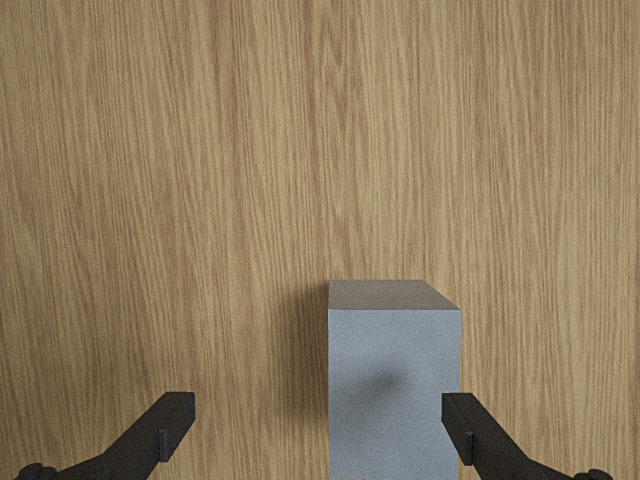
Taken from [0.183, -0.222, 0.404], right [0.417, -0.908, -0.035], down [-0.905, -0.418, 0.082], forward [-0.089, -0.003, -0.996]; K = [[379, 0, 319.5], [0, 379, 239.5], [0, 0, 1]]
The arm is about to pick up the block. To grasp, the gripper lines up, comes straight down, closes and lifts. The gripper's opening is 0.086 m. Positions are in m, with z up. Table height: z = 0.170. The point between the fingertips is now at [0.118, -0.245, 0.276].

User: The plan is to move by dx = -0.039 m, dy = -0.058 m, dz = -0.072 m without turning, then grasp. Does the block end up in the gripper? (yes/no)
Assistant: no

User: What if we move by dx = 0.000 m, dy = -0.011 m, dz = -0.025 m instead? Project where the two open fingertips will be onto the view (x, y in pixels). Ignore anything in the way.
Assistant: [240, 386] and [448, 386]

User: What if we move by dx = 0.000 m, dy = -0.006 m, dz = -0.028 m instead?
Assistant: [231, 377] and [434, 377]
